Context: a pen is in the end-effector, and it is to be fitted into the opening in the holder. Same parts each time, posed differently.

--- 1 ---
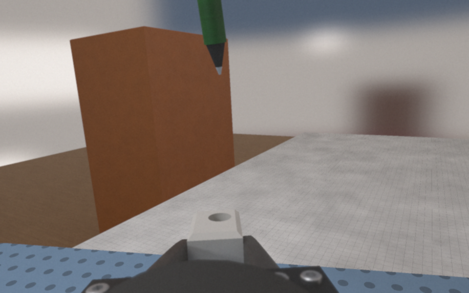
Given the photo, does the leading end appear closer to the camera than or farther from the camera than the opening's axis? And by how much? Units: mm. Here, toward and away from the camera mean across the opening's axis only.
2.3 mm farther
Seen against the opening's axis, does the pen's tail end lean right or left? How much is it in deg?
6° left
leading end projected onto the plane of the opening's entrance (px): x=226, y=214
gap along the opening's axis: 69.9 mm

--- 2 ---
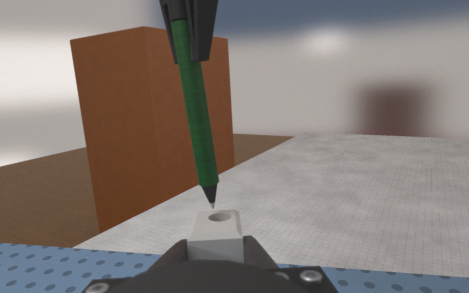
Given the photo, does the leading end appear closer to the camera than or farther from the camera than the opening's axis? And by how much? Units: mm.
5.6 mm farther
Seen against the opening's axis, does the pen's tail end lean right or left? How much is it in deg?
6° left
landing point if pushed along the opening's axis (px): x=213, y=213
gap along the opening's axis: 2.8 mm

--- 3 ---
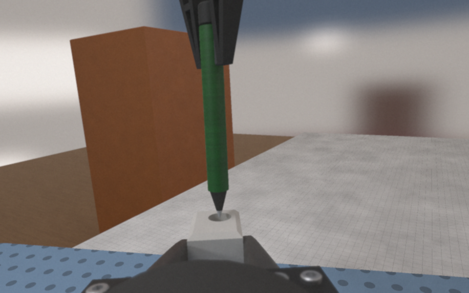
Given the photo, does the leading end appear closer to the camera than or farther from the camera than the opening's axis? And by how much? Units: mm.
0.0 mm
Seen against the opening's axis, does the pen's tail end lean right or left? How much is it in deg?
0°
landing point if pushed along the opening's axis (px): x=219, y=217
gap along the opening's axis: 0.1 mm

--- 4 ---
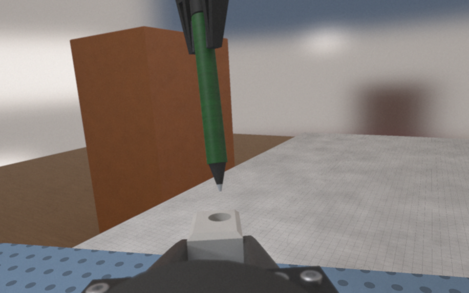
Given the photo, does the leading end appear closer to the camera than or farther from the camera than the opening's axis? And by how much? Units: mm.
1.1 mm farther
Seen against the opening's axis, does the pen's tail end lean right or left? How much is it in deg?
3° left
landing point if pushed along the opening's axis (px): x=221, y=216
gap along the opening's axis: 12.9 mm

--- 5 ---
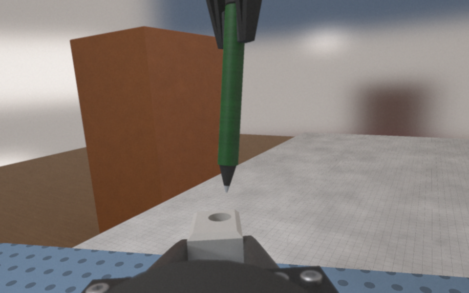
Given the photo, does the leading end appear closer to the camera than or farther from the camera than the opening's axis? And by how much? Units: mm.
2.5 mm farther
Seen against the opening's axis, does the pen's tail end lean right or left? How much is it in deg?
6° right
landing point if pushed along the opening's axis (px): x=227, y=214
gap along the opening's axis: 11.8 mm
